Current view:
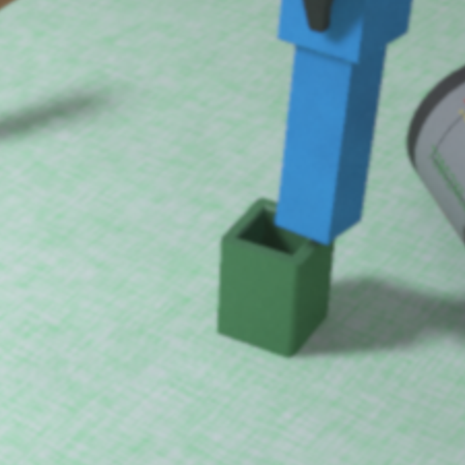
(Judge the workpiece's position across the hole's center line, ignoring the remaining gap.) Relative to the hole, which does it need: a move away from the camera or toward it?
away
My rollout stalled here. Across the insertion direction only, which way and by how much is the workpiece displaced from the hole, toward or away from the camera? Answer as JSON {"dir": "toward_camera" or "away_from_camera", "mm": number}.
{"dir": "toward_camera", "mm": 7.1}
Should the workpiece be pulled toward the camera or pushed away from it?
pushed
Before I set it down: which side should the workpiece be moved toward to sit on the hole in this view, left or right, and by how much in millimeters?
Left, 13.4 millimeters
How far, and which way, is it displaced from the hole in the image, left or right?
13.4 mm right
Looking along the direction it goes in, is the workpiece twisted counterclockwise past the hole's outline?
No.
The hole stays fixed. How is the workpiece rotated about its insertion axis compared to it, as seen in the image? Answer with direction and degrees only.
clockwise 8.3 degrees
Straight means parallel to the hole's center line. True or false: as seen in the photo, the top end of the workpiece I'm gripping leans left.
False
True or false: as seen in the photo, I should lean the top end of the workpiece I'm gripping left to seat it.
True
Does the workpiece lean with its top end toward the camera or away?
away
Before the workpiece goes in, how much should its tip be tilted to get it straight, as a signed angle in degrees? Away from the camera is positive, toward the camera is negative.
+5.0°
